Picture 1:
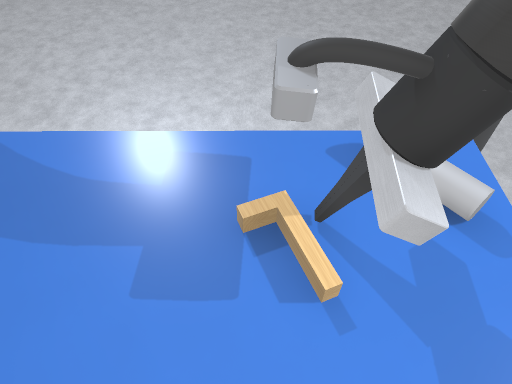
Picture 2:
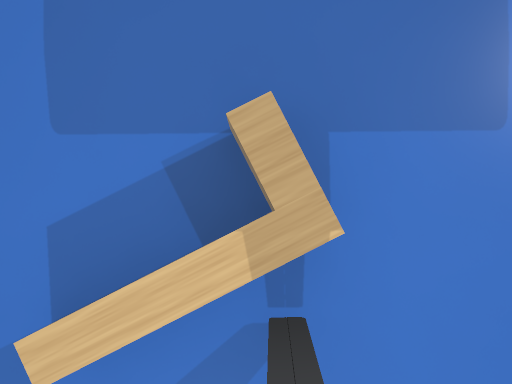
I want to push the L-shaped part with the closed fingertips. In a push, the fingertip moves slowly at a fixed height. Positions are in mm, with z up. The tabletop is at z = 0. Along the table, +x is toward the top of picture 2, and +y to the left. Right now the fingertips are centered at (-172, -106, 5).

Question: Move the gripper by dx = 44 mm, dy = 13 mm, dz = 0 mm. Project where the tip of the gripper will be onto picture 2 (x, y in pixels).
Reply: (247, 196)

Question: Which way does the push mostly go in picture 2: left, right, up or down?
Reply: up

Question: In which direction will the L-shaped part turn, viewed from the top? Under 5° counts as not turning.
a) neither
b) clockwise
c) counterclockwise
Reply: c

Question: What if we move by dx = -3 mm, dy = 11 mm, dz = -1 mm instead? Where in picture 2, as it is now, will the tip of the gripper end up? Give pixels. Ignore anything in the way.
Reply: (254, 331)

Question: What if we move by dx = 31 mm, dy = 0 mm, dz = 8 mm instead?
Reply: (288, 233)

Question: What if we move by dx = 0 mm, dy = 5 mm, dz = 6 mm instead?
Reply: (274, 327)

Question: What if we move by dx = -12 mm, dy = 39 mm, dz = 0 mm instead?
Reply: (171, 358)

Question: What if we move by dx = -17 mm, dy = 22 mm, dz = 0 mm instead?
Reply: (223, 374)
